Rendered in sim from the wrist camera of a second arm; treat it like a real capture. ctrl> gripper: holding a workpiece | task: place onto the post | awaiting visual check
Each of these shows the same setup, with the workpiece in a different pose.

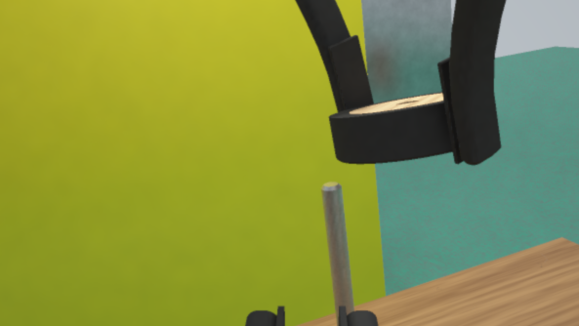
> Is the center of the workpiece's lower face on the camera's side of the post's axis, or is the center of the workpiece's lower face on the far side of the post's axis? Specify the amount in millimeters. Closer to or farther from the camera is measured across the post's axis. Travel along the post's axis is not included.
Far side, 13.9 mm
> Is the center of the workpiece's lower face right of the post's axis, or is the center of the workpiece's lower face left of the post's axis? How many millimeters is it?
Right, 25.2 mm
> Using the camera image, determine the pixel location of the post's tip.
[330, 184]
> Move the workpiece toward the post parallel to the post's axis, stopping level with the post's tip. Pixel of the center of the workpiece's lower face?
[414, 162]
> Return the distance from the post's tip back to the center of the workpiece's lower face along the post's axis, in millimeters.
5.0 mm

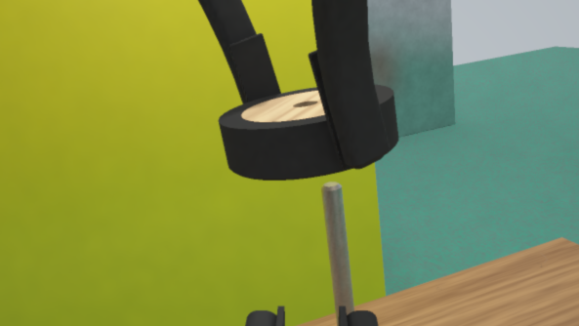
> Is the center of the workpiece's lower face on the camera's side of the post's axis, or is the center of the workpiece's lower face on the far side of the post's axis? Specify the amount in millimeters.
Camera's side, 2.2 mm
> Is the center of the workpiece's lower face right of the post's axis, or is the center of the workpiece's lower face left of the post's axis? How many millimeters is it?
Left, 3.9 mm
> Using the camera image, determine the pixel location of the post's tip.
[330, 184]
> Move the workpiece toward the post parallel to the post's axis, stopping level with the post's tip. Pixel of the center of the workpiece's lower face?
[317, 188]
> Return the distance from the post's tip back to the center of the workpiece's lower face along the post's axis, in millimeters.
11.0 mm

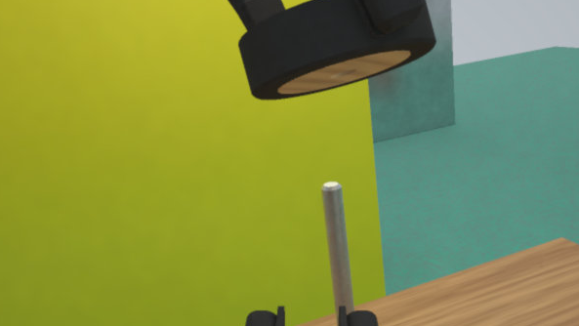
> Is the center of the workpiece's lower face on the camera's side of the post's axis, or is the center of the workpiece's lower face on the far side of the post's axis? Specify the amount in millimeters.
Camera's side, 10.1 mm
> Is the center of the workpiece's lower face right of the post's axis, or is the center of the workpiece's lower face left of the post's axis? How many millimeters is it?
Right, 6.5 mm
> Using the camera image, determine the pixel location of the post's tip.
[330, 184]
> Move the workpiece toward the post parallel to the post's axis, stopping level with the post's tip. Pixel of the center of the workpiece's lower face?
[355, 193]
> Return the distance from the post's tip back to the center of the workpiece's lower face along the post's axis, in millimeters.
32.4 mm

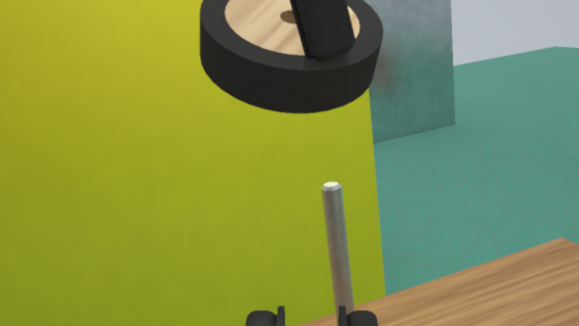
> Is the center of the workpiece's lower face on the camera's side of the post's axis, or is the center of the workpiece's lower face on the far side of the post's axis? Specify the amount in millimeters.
Far side, 4.8 mm
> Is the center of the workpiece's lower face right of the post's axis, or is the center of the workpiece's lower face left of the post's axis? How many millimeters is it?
Left, 7.9 mm
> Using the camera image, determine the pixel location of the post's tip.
[330, 184]
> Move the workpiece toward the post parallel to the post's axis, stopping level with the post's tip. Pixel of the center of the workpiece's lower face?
[303, 182]
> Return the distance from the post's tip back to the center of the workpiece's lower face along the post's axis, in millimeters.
35.5 mm

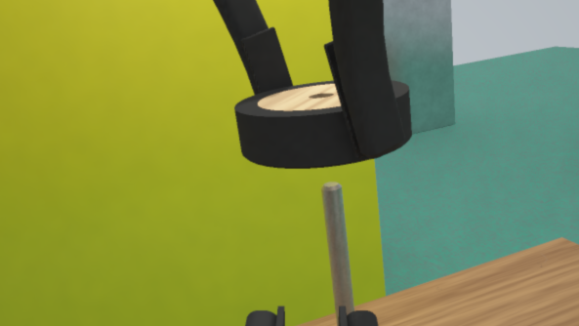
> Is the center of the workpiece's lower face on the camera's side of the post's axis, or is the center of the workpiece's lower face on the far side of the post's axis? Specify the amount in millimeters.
0.0 mm
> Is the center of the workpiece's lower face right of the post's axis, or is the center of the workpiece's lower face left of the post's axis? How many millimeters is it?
0.0 mm
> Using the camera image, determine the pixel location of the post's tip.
[330, 184]
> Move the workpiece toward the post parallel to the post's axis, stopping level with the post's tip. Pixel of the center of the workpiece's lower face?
[330, 184]
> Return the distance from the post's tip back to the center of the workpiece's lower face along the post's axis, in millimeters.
12.3 mm

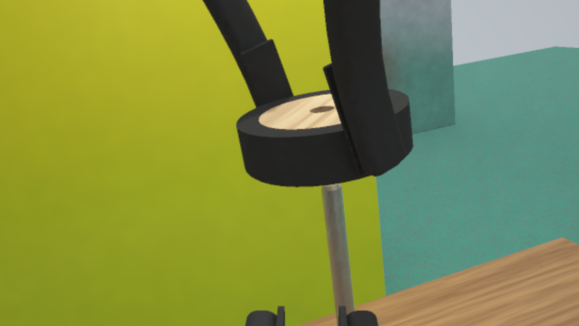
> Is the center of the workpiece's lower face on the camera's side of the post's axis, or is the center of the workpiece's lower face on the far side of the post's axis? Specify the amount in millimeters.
Far side, 0.1 mm
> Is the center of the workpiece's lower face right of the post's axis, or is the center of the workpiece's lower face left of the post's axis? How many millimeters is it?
Right, 0.2 mm
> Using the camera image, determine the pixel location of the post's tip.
[330, 184]
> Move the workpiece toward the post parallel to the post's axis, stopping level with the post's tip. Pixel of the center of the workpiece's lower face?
[331, 184]
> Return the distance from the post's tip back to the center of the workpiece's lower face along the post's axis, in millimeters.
8.6 mm

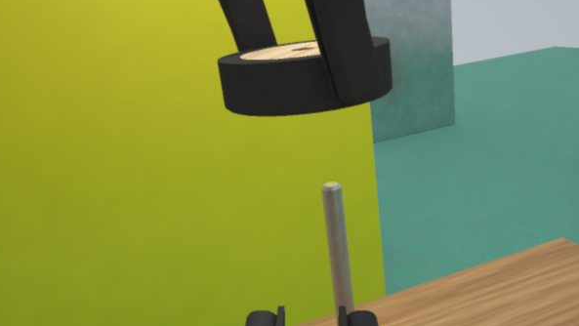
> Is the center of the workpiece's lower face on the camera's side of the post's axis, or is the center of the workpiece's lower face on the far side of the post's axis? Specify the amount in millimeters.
Far side, 6.3 mm
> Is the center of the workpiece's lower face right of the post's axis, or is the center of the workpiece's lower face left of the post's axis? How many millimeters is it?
Left, 3.5 mm
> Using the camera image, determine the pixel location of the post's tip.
[330, 184]
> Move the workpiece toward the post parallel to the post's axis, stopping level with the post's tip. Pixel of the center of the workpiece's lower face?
[318, 178]
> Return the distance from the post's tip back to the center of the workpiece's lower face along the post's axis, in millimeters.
24.6 mm

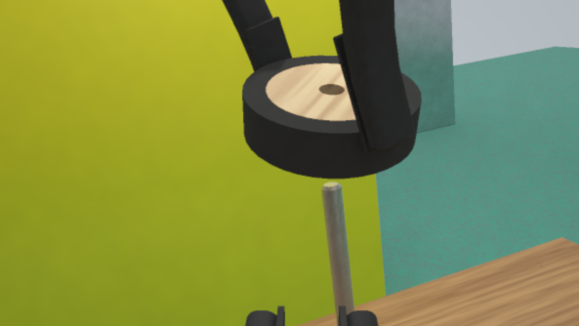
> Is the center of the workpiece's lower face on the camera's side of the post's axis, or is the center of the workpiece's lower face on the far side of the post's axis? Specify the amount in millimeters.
Far side, 0.6 mm
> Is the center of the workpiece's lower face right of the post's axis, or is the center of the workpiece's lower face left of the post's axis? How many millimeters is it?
Right, 1.2 mm
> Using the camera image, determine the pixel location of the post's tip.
[330, 184]
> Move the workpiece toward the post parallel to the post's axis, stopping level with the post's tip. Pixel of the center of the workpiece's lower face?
[334, 183]
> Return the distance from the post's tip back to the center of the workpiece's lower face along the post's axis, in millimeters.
14.8 mm
